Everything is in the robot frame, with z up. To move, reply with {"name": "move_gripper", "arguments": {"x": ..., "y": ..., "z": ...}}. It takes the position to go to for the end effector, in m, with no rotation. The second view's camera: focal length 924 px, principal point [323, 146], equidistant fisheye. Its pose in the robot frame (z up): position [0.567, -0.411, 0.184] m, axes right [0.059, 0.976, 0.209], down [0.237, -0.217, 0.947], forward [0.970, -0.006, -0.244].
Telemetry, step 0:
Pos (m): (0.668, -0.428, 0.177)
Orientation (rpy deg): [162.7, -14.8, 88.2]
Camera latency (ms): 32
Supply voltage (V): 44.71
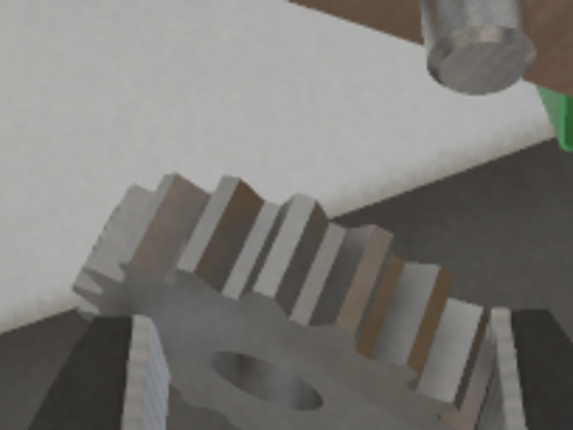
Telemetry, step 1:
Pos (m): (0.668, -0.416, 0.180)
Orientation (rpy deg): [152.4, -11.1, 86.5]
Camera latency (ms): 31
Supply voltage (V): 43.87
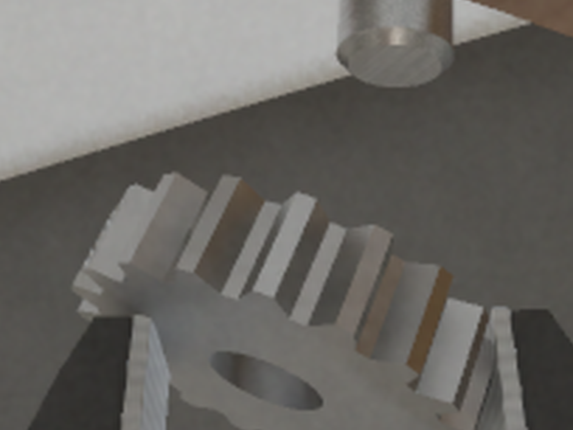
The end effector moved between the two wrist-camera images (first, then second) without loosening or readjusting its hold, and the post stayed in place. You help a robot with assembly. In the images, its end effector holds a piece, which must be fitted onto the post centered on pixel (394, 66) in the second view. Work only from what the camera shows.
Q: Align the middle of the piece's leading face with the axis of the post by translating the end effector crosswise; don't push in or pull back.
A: {"name": "move_gripper", "arguments": {"x": 0.658, "y": -0.406, "z": 0.181}}
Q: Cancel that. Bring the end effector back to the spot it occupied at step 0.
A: {"name": "move_gripper", "arguments": {"x": 0.668, "y": -0.428, "z": 0.177}}
